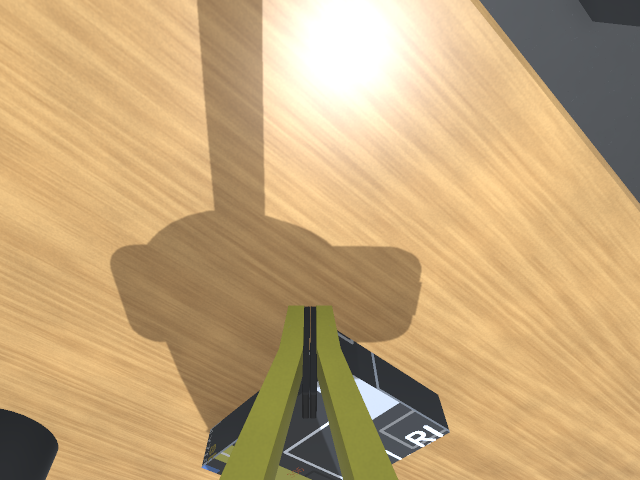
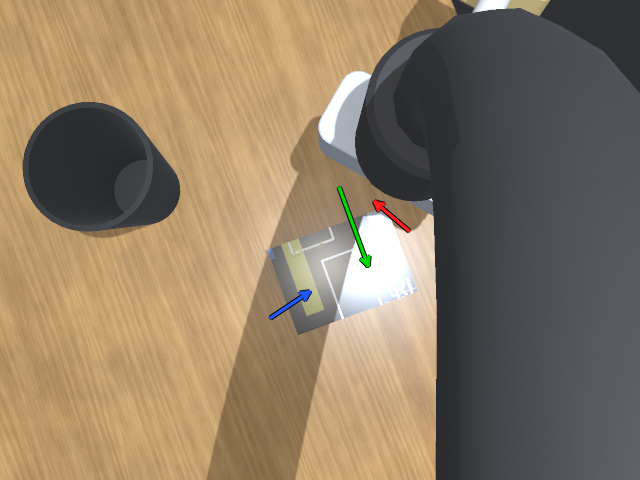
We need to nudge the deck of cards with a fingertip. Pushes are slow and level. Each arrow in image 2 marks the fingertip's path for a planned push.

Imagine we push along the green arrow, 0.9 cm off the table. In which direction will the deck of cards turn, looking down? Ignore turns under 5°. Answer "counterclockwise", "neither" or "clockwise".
clockwise
